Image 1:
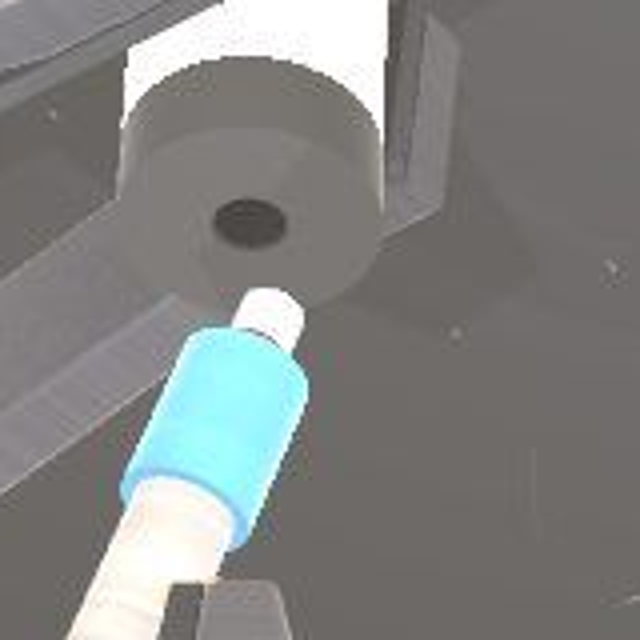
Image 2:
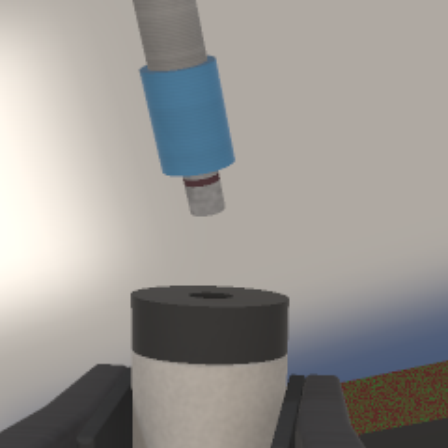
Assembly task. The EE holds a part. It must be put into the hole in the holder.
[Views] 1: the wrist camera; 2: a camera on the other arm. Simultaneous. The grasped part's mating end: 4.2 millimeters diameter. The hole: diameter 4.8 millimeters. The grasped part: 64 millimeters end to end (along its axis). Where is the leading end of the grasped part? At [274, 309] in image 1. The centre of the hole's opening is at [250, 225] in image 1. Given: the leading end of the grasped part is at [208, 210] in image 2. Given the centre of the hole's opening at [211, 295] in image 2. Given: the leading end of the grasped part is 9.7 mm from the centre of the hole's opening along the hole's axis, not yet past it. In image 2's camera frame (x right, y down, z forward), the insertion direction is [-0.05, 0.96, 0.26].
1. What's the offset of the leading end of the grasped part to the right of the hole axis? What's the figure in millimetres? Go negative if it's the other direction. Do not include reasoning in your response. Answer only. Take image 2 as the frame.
-0.4
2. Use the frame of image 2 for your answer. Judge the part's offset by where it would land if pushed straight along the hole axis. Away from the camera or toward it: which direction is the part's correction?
Toward the camera.
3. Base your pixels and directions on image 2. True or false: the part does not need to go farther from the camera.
True
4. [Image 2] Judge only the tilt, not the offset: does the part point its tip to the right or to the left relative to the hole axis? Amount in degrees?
12° right
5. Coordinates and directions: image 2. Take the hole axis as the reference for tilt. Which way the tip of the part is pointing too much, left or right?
It points too much to the right.
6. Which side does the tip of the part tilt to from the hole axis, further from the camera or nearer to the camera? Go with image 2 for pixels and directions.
Further
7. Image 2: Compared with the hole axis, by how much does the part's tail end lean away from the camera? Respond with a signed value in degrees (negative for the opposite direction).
-14
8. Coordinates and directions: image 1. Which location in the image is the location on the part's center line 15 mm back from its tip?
[195, 486]
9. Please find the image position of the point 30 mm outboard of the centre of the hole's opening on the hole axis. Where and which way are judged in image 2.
[213, 26]
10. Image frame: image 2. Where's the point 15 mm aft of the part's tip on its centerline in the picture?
[181, 81]
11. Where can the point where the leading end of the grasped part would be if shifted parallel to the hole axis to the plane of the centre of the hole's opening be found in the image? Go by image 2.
[207, 291]
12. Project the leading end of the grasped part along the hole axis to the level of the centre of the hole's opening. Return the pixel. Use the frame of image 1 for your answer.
[278, 199]
